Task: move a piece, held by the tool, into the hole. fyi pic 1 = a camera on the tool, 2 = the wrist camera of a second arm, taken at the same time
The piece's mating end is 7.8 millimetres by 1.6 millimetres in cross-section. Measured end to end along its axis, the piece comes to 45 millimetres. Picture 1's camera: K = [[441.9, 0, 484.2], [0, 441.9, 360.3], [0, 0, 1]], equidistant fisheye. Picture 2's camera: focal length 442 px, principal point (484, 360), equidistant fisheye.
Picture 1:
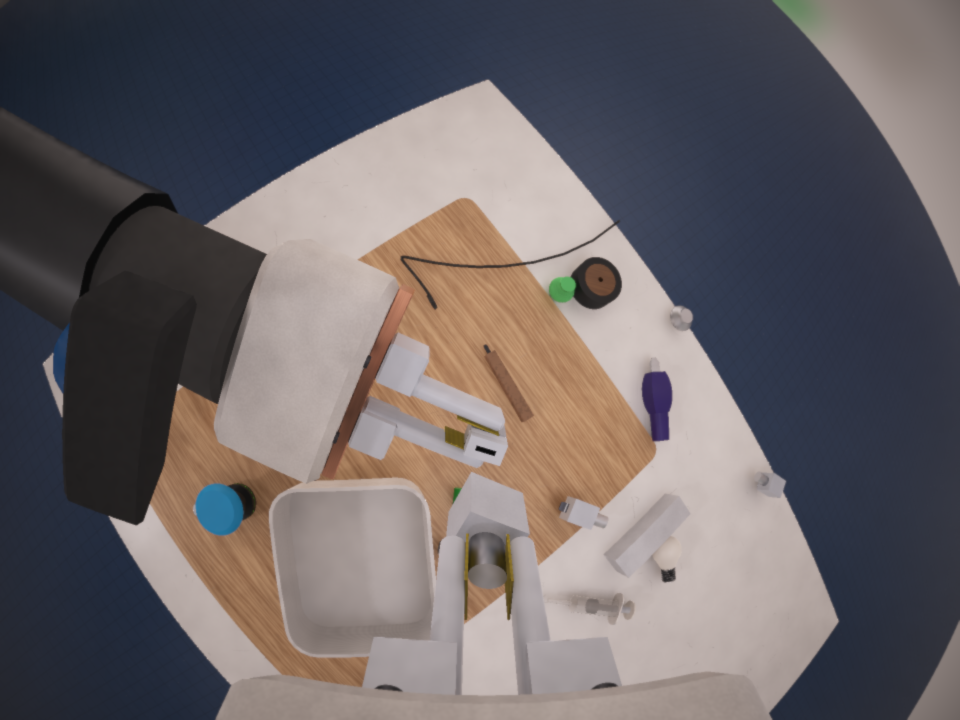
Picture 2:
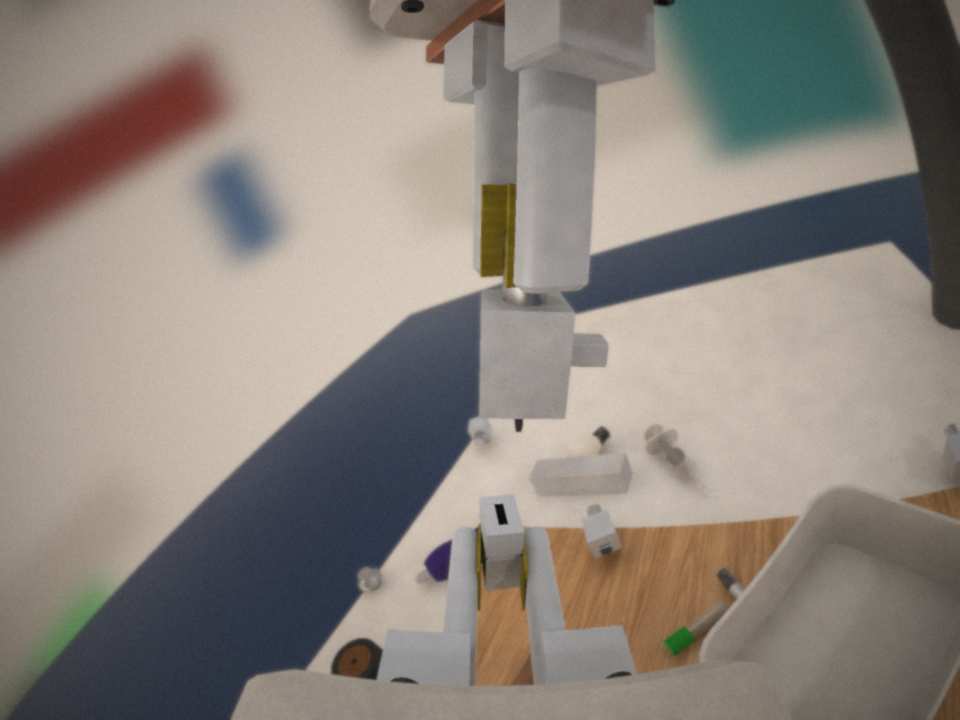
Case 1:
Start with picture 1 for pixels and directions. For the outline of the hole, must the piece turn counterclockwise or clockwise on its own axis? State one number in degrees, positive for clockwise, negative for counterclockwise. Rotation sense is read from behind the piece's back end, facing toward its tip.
-7

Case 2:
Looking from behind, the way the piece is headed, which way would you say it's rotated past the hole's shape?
Clockwise.

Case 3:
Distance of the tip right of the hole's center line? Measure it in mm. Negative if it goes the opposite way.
-1

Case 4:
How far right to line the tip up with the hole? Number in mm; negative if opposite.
1

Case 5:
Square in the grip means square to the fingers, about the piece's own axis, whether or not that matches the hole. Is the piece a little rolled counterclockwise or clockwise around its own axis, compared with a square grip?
clockwise

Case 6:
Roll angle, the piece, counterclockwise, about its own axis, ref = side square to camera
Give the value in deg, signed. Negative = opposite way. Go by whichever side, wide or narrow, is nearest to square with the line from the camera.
-28

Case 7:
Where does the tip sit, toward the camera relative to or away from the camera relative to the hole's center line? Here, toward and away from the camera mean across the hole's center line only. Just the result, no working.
away

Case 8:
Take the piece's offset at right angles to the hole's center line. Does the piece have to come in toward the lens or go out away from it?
in
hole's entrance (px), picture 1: (485, 450)
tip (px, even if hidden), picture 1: (485, 491)
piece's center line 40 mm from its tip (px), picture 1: (487, 565)
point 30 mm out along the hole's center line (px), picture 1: (487, 488)
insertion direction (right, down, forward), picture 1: [-0.02, -0.26, 0.97]
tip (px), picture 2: (517, 425)
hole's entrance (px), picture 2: (501, 514)
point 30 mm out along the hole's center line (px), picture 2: (504, 415)
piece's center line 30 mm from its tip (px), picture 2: (524, 300)
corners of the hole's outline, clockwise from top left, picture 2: (494, 504), (503, 503), (508, 524), (498, 525)
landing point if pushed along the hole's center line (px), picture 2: (512, 512)
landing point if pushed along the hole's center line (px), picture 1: (483, 457)
